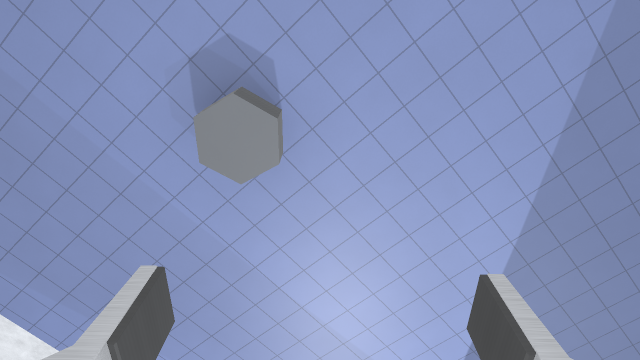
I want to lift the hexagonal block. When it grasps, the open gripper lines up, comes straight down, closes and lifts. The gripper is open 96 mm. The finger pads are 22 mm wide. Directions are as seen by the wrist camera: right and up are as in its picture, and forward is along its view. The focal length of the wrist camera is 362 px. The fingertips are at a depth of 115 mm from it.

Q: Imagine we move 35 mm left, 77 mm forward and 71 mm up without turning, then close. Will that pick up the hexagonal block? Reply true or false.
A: true
